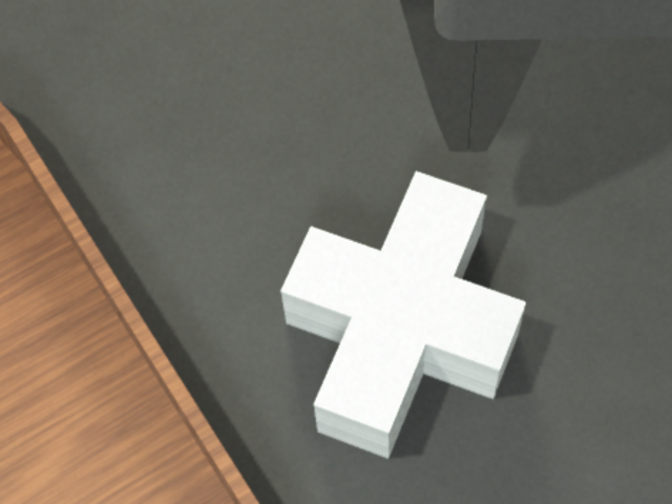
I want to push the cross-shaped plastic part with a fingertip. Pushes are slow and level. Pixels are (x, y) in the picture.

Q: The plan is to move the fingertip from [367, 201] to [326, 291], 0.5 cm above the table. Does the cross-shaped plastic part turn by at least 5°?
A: Yes
